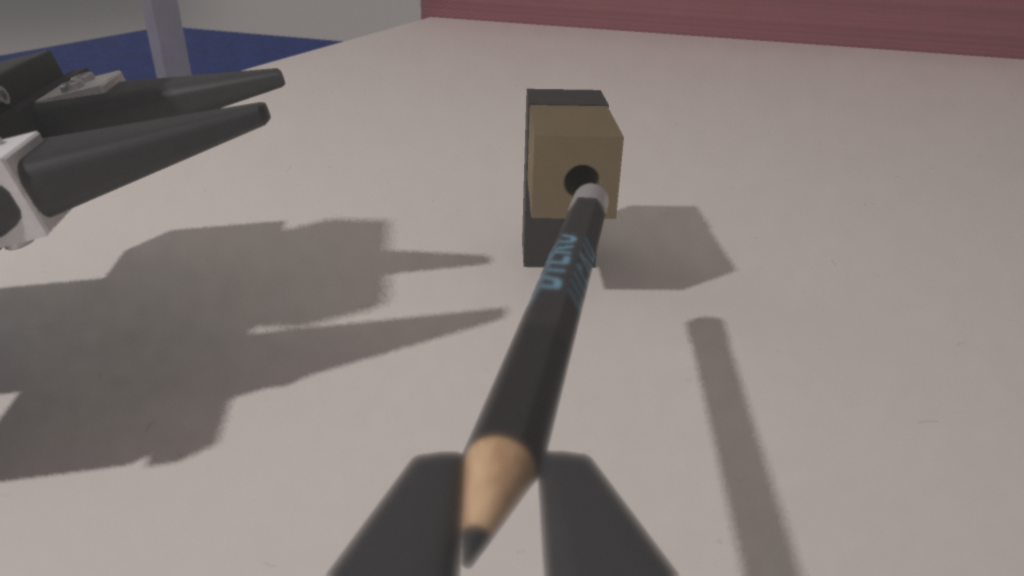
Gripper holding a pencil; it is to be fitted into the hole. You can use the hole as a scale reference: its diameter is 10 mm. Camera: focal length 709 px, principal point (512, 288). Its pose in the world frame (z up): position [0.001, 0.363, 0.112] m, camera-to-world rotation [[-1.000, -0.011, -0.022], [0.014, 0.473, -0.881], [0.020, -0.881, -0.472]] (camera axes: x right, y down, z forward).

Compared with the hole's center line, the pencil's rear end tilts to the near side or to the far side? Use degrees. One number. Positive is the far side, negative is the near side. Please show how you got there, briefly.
Leading end at (591, 199)
50 mm back along its center line: (568, 267)
If it were straight, that would be at (621, 298)
The difference has a component of 41.7 px to the near side
At about 4.81 px/mm, that's 41.7 / 4.81 = 8.7 mm
Its rear end leans asin(8.7 / 50) = 10° that way, so its leading end points to the far side
Final answer: -10
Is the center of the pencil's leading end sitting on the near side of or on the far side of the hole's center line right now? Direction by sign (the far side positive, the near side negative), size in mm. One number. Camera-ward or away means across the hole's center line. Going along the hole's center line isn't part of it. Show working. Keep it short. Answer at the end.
Leading end at (591, 199), hole at (582, 182)
Gap along the axis ≈ 27.0 mm
Pushed straight in, it lands at (580, 164)
Its miss has a component of 17.2 px to the near side
Scale that way ≈ 3.37 px/mm
Offset = 17.2 / 3.37 = 5.1 mm
Final answer: -5.1
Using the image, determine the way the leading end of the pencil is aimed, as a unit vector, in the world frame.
[-0.20, -0.97, -0.11]
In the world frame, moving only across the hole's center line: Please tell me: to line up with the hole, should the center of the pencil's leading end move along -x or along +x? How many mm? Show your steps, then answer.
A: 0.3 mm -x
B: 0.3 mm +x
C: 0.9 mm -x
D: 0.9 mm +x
Move right ≈ -0.9 mm, along [-0.94, 0.00, 0.34]
Move to the far side ≈ 5.1 mm, along [-0.34, 0.00, -0.94]
x: -0.9 × -0.94 + 5.1 × -0.34 = -0.9 mm
Final answer: C
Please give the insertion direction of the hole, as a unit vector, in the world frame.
[0.00, -1.00, 0.00]
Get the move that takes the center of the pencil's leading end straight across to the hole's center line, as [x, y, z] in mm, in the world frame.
[-0.8, 0.0, -5.1]
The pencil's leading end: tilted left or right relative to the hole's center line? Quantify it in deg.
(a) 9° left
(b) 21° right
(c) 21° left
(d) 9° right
d
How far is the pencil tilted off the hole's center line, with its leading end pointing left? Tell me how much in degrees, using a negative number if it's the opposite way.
-9
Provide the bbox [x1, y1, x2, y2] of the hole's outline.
[564, 165, 599, 198]
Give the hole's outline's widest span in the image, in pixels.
36
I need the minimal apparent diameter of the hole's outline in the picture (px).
33
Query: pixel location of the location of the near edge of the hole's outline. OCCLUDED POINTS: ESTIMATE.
(577, 166)
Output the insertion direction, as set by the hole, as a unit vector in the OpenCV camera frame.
[-0.01, -0.47, 0.88]
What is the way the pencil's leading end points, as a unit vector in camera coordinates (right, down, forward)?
[0.19, -0.36, 0.91]
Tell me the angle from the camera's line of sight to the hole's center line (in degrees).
21
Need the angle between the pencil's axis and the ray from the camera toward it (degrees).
15
